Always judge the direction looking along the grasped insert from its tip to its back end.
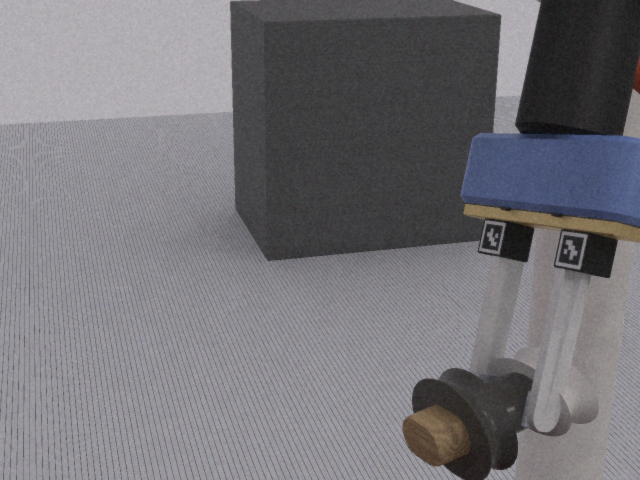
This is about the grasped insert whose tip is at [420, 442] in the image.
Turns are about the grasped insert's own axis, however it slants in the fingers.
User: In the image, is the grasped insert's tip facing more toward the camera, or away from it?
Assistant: toward
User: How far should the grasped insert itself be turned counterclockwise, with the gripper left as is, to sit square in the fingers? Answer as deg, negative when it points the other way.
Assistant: 6
